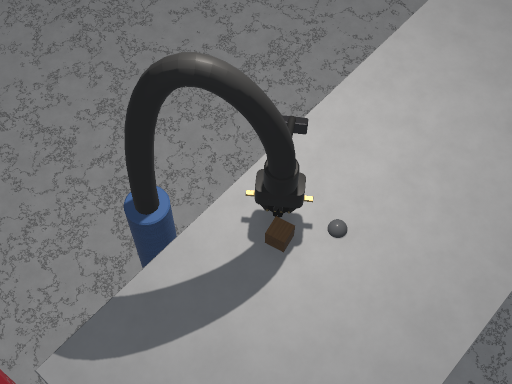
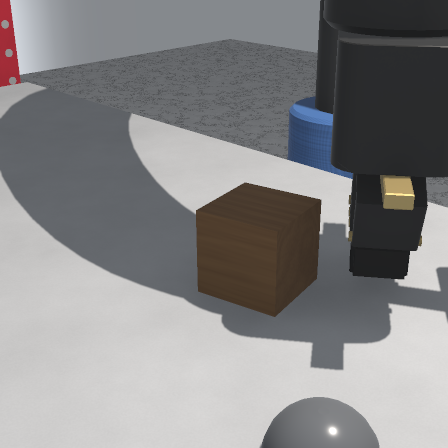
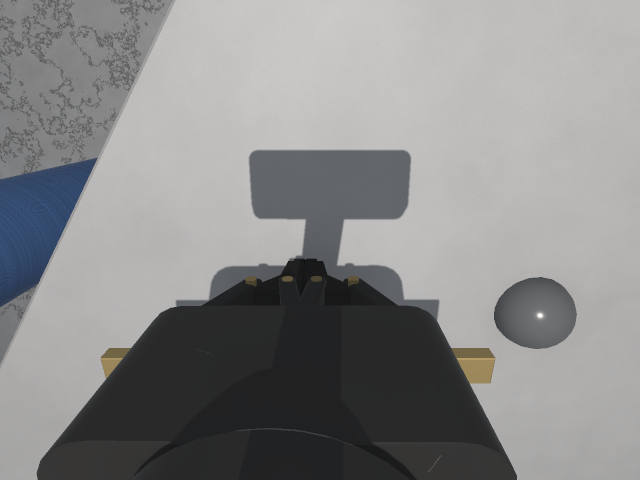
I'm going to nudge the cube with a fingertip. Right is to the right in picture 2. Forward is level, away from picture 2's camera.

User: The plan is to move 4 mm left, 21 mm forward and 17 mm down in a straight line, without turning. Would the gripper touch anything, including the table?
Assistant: Yes
